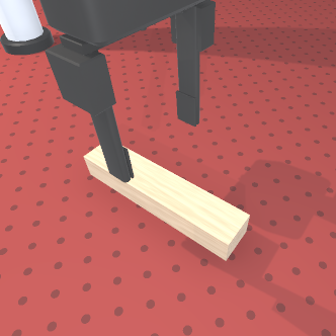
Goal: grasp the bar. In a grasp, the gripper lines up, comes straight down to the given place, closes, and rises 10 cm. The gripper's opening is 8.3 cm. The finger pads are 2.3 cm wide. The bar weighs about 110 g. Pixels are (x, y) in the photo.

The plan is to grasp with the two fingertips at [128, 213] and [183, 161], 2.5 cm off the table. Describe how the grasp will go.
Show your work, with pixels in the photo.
Way in: clear.
The fingers overlap it by 0.3 cm from their tips.
Width at the pads: 3.6 cm
Once gripped, the pads press on it head-on.
Weight: about 110 g
Center of mass: [160, 192], 0.1 cm horizontally from the middle of where it's gripped
The pads can hold that.
Answer: It's held firmly, and lifts cleanly.
